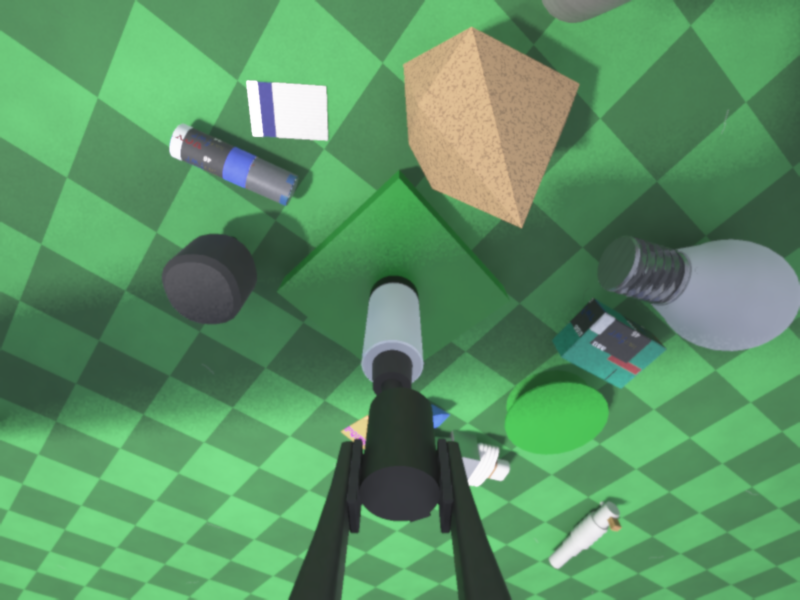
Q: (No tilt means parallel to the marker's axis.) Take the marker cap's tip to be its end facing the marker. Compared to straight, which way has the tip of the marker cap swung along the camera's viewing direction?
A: Away from the camera
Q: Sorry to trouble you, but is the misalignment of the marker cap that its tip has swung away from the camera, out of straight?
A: Yes
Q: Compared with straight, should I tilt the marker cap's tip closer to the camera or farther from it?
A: Closer to the camera.
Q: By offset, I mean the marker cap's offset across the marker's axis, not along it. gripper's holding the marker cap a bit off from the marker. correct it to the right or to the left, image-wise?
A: to the left
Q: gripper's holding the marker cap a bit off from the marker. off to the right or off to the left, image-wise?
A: to the right
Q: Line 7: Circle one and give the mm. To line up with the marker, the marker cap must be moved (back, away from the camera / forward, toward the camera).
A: Back, away from the camera, 8.2 mm
